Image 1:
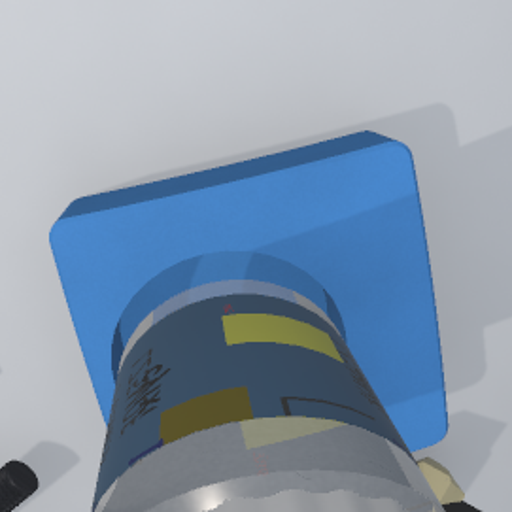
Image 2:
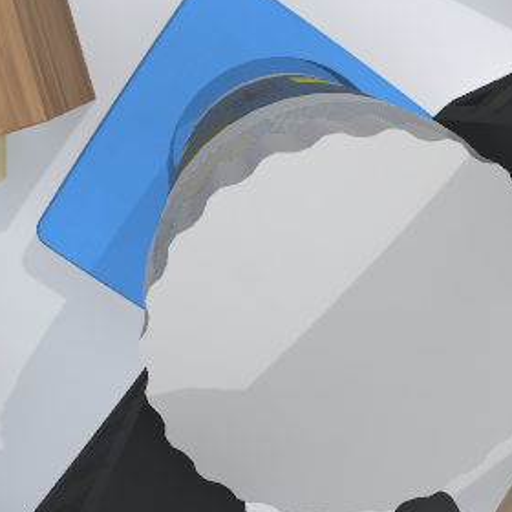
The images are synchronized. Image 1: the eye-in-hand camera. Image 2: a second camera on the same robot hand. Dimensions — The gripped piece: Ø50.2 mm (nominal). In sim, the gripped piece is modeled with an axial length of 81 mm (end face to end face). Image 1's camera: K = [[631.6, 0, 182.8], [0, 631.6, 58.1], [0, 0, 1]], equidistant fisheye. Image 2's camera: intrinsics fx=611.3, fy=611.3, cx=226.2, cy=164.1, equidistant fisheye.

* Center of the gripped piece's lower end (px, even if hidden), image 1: (233, 380)
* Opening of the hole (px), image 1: (230, 361)
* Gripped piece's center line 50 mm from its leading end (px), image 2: (321, 255)
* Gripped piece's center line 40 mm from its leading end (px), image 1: (253, 491)
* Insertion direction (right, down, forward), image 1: [0.00, 0.00, 1.00]
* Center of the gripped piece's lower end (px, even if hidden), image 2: (287, 181)
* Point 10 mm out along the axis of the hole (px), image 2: (284, 178)
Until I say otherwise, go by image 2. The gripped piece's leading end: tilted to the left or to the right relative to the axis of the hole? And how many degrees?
0 degrees
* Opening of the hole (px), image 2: (280, 170)
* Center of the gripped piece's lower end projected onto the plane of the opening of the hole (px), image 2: (282, 172)
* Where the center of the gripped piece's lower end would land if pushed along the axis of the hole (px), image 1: (230, 358)
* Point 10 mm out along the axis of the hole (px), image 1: (233, 381)
